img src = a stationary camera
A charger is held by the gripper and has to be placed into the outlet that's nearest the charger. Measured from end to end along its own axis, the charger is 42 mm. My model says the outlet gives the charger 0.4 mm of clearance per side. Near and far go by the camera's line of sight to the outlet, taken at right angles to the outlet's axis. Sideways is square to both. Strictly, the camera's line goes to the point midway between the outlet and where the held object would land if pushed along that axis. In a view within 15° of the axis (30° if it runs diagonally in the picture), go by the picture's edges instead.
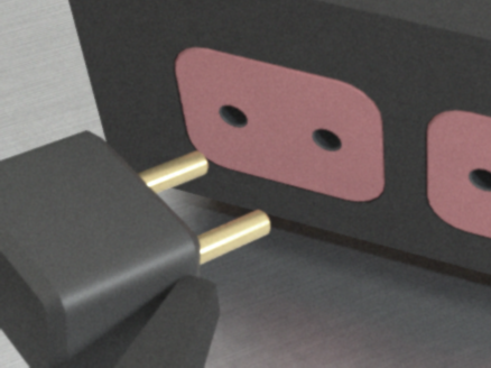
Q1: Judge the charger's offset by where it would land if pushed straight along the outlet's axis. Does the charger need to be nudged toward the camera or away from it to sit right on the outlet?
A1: Away from it
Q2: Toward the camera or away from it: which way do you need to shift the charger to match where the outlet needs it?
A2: Away
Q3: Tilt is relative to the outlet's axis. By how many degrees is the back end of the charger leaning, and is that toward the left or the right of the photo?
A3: 33°, toward the left.
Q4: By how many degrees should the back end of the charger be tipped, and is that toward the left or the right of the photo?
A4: 33°, toward the right.
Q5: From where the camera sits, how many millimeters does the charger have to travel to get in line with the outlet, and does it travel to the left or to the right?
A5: 2 mm, to the right
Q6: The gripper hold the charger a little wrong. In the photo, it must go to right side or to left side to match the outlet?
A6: Right side
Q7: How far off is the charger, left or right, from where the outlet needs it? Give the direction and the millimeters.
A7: 2 mm left
